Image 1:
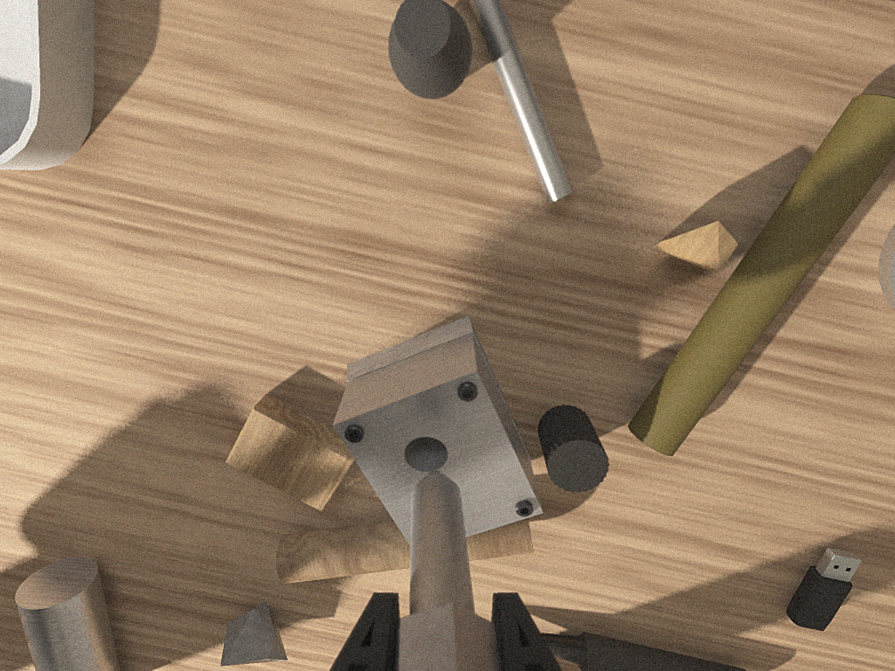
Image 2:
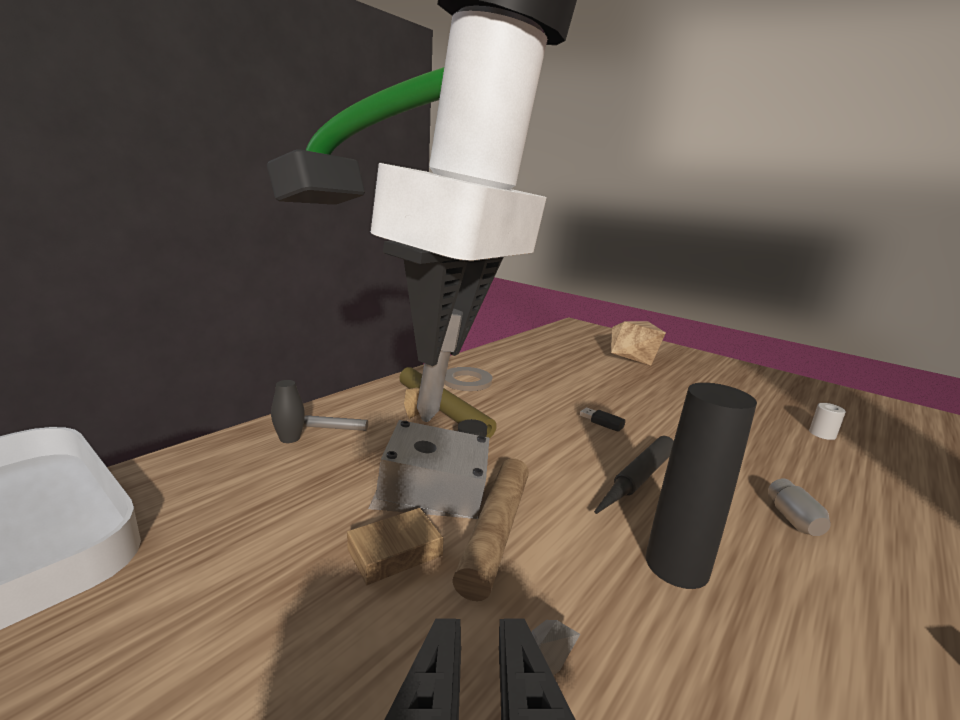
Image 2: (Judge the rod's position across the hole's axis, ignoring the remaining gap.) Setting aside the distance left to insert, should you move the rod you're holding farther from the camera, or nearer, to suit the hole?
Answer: Nearer
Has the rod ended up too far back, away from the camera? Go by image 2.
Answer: Yes
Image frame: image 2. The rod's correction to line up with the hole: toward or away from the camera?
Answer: Toward
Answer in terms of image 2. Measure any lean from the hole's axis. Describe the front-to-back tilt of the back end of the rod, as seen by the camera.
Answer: Leaning away from the camera
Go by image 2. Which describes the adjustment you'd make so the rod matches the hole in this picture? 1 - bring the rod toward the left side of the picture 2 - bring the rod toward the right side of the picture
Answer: 2
